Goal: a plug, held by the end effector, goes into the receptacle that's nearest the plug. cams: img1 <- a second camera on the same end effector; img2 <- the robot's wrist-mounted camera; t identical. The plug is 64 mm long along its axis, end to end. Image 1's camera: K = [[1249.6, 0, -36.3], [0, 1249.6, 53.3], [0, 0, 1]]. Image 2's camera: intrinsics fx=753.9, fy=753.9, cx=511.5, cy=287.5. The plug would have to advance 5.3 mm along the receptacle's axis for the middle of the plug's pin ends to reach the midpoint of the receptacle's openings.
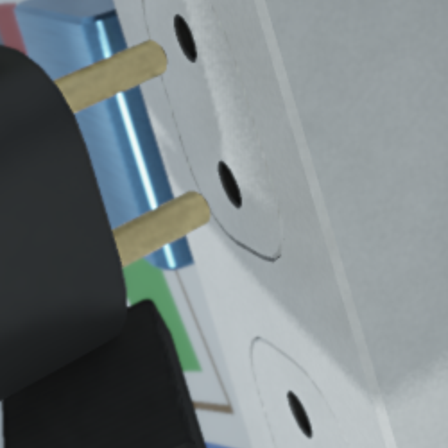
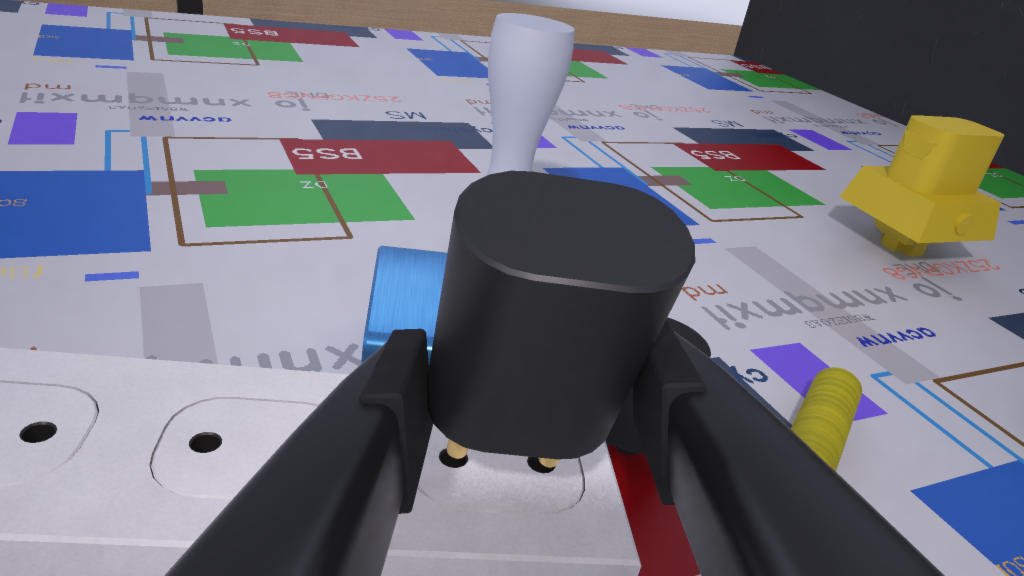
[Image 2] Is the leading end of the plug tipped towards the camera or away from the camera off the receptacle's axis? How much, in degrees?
away, 17°
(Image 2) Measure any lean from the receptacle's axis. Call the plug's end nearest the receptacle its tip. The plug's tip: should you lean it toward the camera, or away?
toward
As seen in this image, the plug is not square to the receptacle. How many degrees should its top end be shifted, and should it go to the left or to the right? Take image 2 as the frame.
3 degrees, to the left
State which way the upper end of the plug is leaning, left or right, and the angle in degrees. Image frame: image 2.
Right, 3 degrees
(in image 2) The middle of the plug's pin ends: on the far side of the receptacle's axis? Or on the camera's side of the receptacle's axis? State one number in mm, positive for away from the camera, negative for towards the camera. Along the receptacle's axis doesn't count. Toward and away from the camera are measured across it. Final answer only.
-4
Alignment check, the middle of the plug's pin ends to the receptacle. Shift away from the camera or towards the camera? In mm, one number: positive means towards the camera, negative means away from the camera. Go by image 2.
-4
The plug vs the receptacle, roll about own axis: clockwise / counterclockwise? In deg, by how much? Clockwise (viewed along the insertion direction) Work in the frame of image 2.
clockwise, 2°
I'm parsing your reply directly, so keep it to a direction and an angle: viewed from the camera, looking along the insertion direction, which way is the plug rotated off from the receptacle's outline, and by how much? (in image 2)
clockwise 2°
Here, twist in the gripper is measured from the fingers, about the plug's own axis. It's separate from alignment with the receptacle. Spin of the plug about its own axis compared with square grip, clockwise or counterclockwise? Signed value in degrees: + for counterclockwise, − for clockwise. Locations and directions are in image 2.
-1
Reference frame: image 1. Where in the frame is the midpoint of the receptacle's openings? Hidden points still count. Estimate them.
(207, 112)
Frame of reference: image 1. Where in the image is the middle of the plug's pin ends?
(179, 131)
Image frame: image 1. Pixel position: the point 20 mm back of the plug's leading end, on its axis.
(41, 196)
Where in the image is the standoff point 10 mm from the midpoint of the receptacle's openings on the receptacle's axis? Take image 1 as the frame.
(132, 139)
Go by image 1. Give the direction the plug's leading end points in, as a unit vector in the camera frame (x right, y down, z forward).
[0.84, -0.34, 0.43]
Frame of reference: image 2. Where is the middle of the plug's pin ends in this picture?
(502, 454)
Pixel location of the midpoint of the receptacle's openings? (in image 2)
(497, 460)
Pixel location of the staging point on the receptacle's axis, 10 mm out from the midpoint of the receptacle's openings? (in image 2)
(505, 423)
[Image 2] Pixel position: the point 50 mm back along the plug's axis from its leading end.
(556, 292)
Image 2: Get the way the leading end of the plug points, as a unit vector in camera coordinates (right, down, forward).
[-0.18, 0.67, 0.72]
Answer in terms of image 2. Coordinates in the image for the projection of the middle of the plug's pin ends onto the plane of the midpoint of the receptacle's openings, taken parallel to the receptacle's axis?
(499, 473)
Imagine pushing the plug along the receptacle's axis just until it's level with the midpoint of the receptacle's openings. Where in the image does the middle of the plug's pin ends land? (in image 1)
(220, 116)
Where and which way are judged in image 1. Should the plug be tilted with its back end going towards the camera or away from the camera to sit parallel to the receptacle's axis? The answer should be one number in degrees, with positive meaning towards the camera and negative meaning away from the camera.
-17
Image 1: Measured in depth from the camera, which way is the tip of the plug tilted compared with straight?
Away from the camera
